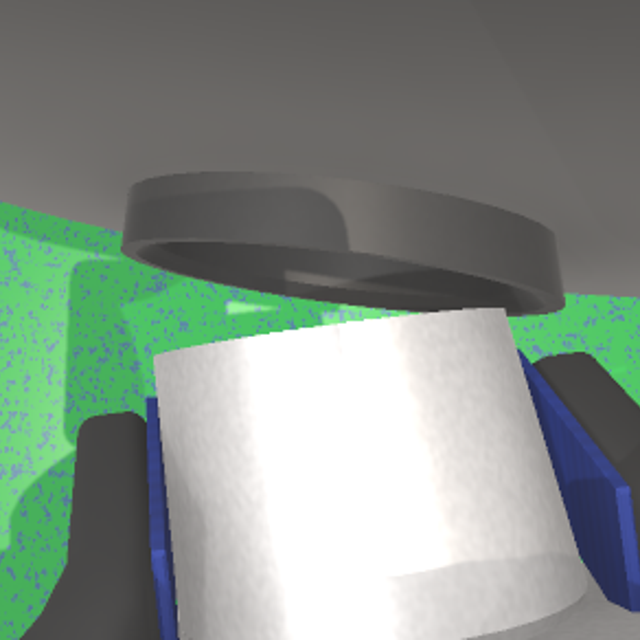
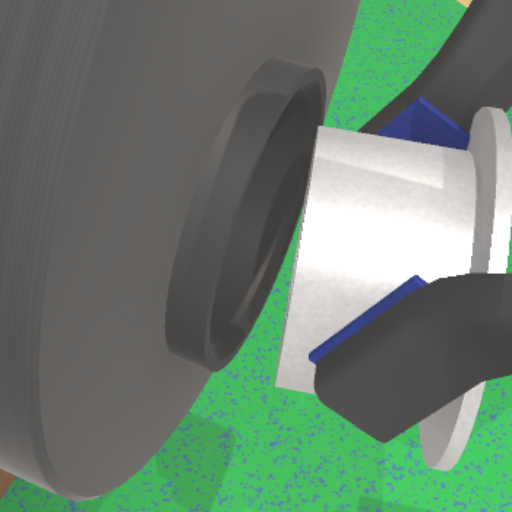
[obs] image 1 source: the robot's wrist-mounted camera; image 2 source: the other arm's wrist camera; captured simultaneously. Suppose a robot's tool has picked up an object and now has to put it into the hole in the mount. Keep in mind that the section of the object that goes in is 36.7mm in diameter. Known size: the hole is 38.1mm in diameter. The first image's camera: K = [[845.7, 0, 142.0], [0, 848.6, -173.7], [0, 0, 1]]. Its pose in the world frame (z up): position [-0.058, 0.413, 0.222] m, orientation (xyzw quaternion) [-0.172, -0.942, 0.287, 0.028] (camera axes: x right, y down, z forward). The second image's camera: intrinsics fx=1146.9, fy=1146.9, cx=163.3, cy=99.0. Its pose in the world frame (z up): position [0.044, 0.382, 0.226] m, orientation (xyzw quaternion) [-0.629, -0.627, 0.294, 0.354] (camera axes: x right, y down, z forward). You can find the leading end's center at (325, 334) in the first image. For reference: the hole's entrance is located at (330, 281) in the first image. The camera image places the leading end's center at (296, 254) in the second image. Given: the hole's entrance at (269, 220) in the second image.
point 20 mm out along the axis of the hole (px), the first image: (327, 526)
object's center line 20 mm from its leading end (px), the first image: (375, 585)
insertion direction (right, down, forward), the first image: [0.13, -0.83, 0.54]
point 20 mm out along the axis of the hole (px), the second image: (408, 269)
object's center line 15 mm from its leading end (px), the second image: (403, 273)
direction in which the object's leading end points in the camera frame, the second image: [-0.98, -0.17, 0.12]
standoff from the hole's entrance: 4.6 mm
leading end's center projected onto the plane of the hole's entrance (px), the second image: (266, 242)
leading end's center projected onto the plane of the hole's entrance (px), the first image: (326, 285)
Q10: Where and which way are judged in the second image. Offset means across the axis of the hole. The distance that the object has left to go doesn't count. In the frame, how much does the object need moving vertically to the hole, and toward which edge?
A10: 3.2 mm, toward the top edge
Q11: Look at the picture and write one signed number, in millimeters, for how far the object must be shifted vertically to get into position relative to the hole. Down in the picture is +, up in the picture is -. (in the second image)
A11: -3.2 mm
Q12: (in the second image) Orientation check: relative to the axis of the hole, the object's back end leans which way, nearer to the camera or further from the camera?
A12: further
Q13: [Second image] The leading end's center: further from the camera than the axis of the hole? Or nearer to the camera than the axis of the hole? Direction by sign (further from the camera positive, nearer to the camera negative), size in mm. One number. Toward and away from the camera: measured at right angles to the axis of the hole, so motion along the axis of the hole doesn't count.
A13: 3.1
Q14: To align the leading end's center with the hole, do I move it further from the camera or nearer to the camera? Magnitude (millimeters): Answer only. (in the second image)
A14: nearer, 3.1 mm
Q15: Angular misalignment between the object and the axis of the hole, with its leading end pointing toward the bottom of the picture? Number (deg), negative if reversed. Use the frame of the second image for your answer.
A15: 9.6
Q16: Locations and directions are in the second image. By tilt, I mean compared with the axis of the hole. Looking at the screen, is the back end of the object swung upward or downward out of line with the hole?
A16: upward
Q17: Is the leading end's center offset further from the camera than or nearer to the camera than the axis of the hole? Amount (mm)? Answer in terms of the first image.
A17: further, 4.4 mm
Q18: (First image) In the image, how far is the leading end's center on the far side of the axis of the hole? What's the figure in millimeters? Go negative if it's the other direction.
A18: 4.4
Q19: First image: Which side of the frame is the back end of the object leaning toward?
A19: Right
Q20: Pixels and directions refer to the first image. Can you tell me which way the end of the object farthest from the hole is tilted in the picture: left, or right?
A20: Right
